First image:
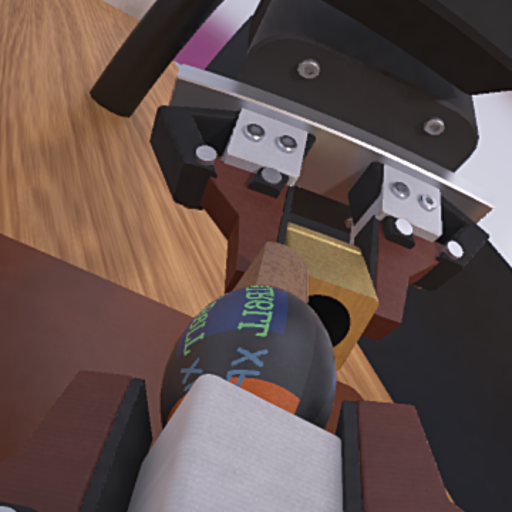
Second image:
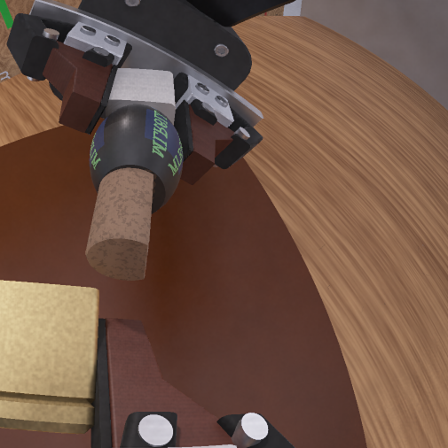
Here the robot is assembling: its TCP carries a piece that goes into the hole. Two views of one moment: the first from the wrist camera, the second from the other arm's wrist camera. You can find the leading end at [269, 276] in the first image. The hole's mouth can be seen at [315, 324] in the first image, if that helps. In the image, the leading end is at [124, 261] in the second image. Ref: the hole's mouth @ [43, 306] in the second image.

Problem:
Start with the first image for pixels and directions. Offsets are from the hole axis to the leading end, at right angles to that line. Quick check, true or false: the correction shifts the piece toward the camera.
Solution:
False

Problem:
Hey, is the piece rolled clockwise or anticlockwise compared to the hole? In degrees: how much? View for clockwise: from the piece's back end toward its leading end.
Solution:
Clockwise, 11.0 deg

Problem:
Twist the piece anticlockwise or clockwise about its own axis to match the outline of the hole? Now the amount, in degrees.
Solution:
Anticlockwise, 11.0 deg

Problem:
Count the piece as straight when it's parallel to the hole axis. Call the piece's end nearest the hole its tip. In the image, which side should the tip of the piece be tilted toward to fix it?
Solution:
Left

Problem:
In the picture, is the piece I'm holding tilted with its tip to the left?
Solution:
No

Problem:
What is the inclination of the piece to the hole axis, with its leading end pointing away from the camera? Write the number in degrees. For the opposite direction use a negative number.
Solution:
+2.5
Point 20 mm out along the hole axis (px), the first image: [325, 391]
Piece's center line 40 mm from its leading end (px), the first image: [237, 443]
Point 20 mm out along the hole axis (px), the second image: [53, 226]
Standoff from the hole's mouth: 5.7 mm
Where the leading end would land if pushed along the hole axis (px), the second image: [124, 289]
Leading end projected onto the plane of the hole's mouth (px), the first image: [268, 261]
